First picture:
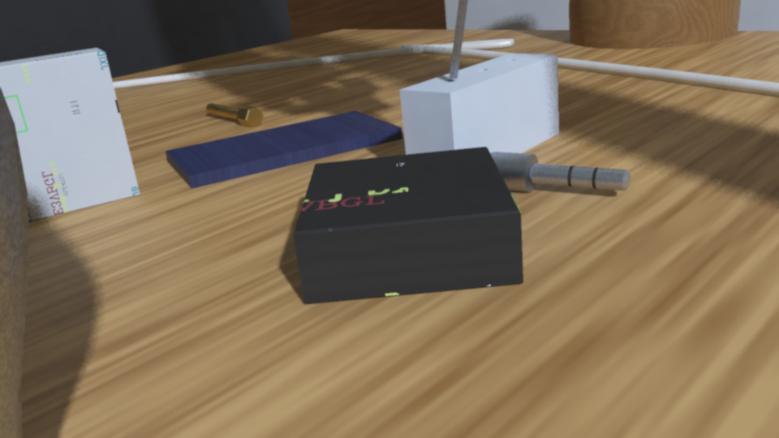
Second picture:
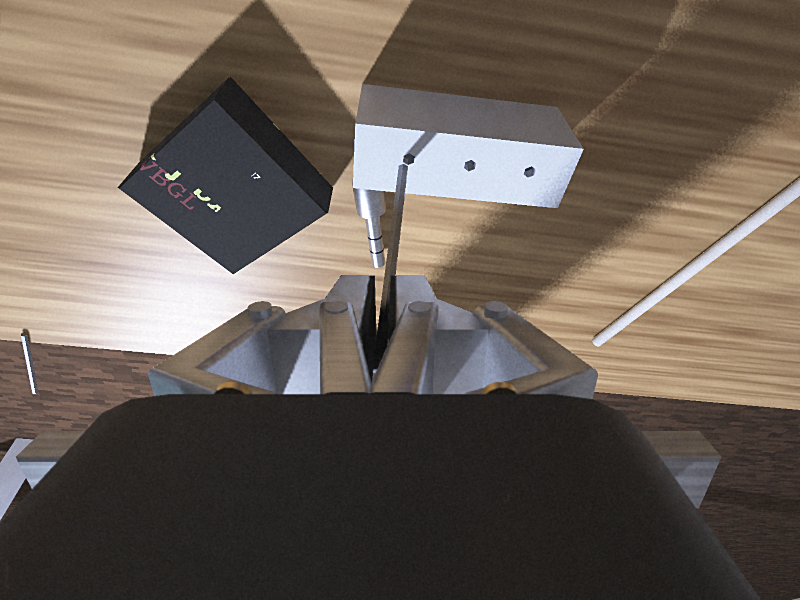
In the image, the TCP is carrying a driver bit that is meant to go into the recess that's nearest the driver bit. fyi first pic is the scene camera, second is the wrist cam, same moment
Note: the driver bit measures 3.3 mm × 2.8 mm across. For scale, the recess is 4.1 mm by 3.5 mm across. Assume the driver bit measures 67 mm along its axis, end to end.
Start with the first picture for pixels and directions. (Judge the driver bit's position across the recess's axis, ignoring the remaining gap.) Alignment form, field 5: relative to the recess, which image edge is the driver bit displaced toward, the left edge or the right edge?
Right edge
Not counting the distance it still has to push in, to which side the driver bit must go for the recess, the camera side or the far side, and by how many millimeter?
To the far side, 2.4 mm.
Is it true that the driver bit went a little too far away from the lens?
No
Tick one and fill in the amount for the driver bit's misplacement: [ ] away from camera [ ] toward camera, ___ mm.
Toward camera, 2.4 mm
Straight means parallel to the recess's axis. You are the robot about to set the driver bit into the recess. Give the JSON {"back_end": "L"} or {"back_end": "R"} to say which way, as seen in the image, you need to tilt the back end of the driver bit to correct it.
{"back_end": "L"}
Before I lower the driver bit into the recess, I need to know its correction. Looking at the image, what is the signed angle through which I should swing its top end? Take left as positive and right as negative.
10.7°
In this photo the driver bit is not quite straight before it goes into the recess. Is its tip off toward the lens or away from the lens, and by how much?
Away from the lens, 12.9°
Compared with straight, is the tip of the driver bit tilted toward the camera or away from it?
The tip is tilted 12.9° away from the camera.
